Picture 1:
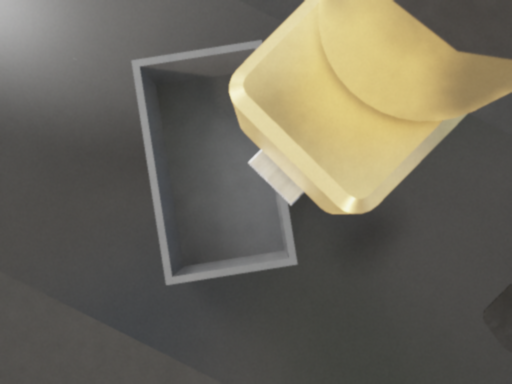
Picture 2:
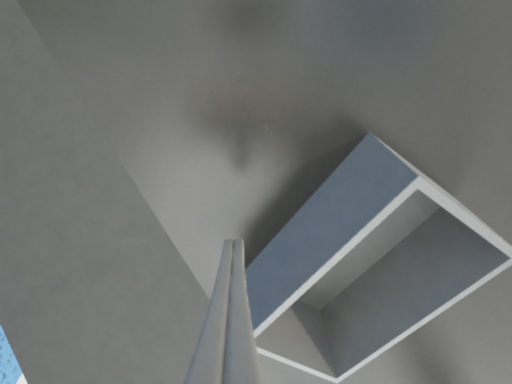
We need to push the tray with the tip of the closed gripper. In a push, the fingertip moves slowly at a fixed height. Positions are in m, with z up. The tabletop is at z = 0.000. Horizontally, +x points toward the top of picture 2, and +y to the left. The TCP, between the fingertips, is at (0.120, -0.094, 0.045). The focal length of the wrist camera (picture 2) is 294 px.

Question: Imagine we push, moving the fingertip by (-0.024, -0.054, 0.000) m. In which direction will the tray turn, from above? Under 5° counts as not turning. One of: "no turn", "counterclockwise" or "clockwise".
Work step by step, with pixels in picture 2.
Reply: The push goes from (234, 245) to (341, 281).
In picture 2, it goes mostly right.
The center of mass is at (349, 260). Projected to the push's height, it's at (362, 292).
The push's line passes through the center of mass.
Pushing right, through the center of mass, slides it with almost no turn.
Answer: no turn

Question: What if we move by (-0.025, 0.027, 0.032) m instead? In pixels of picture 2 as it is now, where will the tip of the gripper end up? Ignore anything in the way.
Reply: (167, 343)

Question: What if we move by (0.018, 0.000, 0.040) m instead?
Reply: (227, 283)

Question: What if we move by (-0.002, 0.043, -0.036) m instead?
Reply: (161, 209)
